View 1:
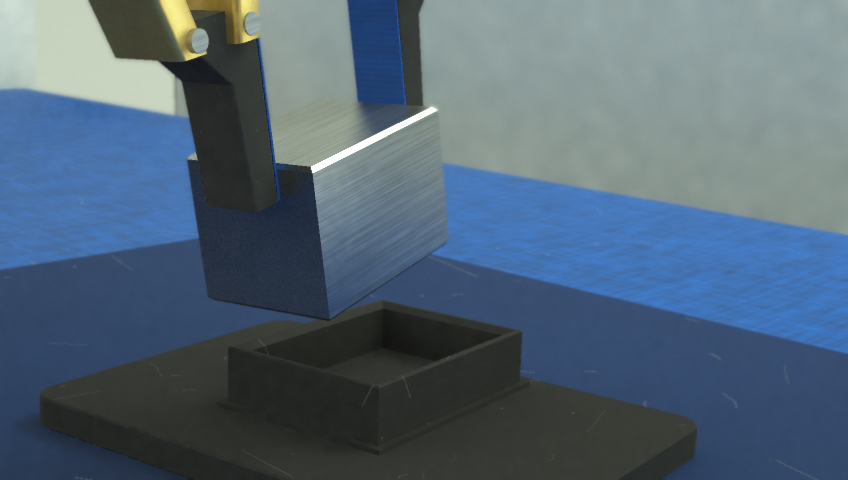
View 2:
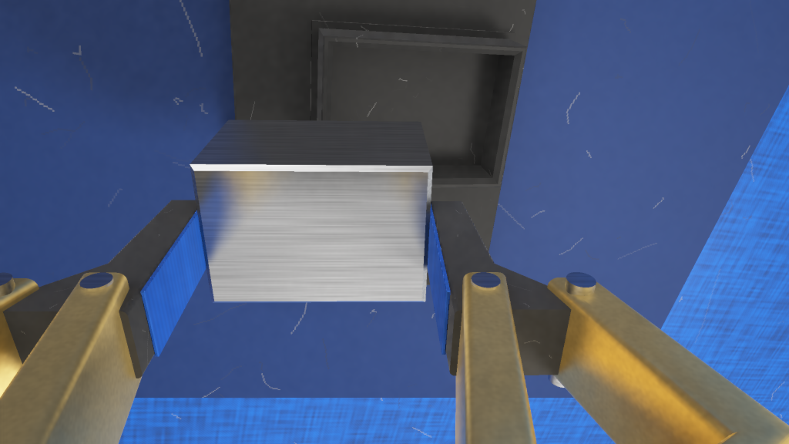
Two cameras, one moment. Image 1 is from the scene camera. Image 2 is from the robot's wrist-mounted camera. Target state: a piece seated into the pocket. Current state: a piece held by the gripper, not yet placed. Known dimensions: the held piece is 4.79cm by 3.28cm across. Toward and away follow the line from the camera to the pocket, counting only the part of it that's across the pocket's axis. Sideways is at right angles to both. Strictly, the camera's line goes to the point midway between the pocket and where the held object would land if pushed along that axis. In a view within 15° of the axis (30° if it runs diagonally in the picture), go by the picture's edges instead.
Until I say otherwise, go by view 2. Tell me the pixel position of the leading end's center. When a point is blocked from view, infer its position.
(327,180)
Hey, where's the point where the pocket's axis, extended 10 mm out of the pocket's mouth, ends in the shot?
(430,129)
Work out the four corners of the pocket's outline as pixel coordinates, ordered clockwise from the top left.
(333,47), (516,56), (494,179), (329,181)
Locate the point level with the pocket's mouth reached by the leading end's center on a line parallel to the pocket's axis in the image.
(319,148)
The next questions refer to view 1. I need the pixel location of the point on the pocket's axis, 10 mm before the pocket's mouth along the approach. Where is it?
(381,299)
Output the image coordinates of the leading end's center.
(333,271)
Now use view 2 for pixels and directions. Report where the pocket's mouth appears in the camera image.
(421,119)
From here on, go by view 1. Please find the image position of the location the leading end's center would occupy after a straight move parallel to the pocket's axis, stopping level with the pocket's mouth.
(330,374)
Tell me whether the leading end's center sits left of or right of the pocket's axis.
left
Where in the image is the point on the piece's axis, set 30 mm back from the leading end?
(318,144)
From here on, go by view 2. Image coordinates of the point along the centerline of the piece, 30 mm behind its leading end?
(317,232)
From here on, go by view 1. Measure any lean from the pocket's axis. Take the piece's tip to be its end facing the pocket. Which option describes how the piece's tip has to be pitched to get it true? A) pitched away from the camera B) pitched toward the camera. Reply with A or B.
B
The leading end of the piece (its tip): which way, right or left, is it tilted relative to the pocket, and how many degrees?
Right, 7°
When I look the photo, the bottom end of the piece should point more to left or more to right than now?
left
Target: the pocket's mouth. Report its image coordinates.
(380,337)
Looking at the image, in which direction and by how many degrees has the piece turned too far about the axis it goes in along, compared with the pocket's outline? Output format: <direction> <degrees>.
counterclockwise 4
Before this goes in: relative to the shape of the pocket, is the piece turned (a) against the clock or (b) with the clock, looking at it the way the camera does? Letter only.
a
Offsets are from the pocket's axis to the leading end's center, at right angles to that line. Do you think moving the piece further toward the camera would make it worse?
Yes
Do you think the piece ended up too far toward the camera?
Yes
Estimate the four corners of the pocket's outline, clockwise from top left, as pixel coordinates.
(245,346), (383,302), (507,330), (376,380)
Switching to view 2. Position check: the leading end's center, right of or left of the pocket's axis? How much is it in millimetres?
left, 32 mm
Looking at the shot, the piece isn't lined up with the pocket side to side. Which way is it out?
Left
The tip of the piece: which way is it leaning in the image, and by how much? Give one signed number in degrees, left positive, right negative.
-9°
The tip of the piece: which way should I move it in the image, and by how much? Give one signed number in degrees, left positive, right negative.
9°
